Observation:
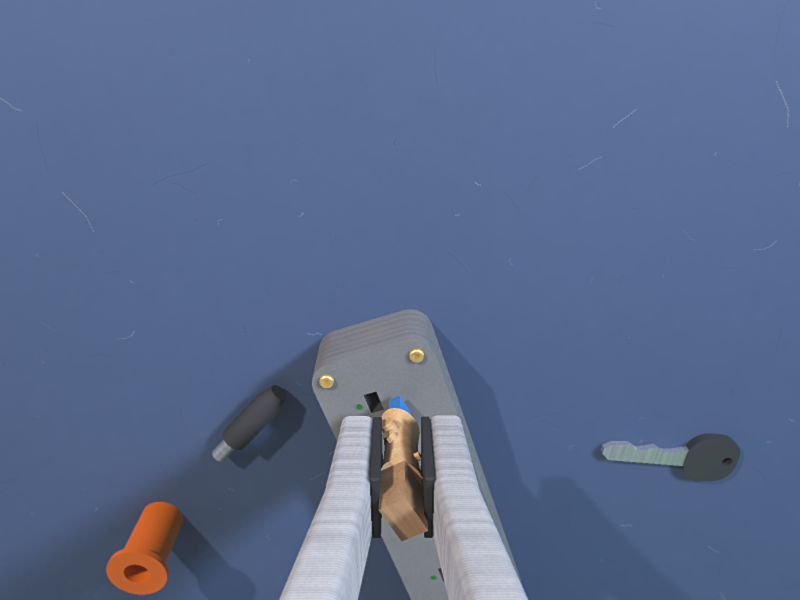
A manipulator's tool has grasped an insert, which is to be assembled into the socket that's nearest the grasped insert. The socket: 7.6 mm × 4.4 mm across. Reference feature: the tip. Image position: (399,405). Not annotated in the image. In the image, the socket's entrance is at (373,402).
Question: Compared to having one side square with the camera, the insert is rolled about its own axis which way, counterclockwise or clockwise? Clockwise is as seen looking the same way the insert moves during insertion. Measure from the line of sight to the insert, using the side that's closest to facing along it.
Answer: Counterclockwise
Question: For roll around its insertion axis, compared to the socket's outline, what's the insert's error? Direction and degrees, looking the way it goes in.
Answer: Counterclockwise 10°
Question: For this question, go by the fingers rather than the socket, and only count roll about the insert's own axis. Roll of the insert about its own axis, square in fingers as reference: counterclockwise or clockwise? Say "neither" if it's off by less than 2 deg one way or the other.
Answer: Counterclockwise
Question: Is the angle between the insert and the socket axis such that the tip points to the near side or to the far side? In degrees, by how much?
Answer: 0 deg
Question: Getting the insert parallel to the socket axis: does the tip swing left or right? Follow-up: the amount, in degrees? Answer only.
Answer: Right, 1 deg
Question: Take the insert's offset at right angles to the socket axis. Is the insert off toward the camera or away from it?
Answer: toward
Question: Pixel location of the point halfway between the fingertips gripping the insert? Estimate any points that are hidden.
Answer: (401,444)
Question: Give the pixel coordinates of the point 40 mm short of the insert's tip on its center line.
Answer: (402,497)
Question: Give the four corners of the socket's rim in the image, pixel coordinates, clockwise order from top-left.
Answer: (363,394), (376,391), (384,409), (371,413)
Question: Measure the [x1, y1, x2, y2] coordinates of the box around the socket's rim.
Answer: [363, 391, 384, 413]
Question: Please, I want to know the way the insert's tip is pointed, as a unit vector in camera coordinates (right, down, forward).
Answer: [-0.02, -0.42, 0.91]
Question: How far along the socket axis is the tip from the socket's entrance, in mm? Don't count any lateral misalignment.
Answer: 3 mm
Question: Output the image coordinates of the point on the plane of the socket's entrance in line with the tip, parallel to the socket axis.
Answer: (399,400)
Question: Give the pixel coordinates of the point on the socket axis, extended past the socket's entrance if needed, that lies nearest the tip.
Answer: (373,407)
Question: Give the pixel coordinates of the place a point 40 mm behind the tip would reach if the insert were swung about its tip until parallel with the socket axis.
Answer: (401,497)
